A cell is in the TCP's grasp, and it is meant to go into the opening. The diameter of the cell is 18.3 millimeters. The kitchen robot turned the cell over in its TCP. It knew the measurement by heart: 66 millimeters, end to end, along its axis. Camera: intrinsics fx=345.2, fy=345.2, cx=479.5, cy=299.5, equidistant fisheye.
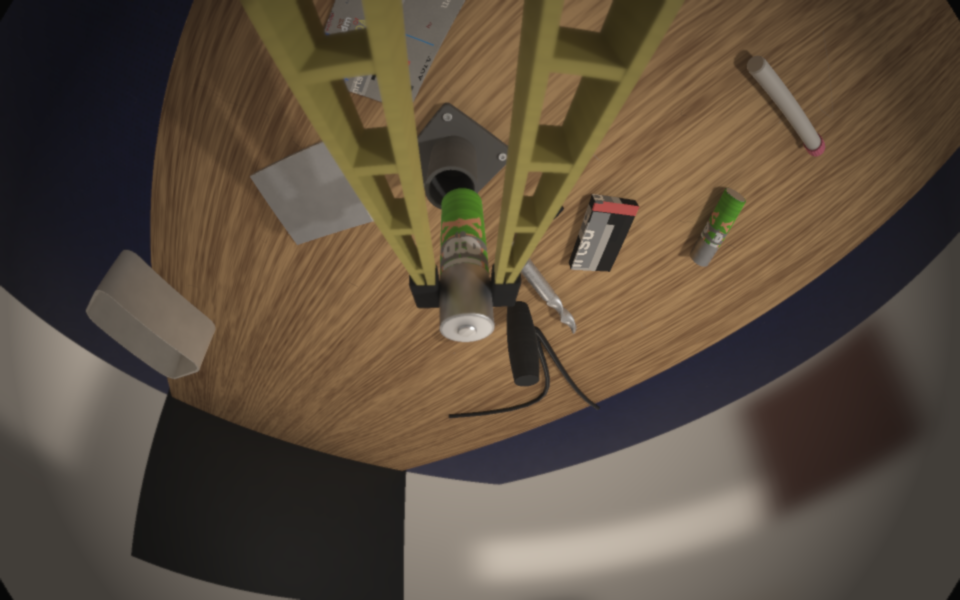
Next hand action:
Tilt the cell's tail end 5° toward the viewer, pivoting on its tip. Shift the cell 5.0 mm to the left and 1.4 mm toward the viewer. Then guide it straight in.
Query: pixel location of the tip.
(461, 204)
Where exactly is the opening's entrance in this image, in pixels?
(451, 189)
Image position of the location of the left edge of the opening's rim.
(428, 189)
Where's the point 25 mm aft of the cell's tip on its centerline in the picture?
(463, 242)
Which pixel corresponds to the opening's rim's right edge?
(473, 190)
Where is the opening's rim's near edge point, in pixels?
(451, 170)
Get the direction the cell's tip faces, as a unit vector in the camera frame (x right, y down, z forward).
[-0.06, -0.81, 0.58]
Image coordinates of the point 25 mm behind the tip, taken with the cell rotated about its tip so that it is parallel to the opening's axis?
(461, 239)
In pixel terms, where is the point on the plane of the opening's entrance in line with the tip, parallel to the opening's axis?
(461, 192)
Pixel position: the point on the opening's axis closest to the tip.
(450, 201)
